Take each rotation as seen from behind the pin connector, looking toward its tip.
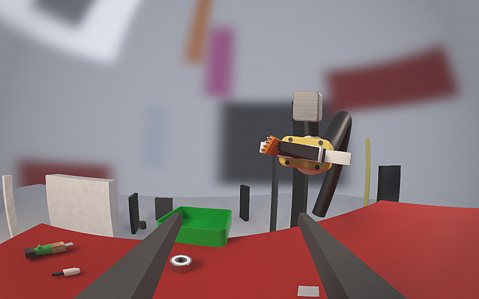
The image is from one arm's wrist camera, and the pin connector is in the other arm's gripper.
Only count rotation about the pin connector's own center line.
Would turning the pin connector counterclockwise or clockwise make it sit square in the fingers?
clockwise
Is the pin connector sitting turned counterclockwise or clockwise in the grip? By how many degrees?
counterclockwise, 24 degrees
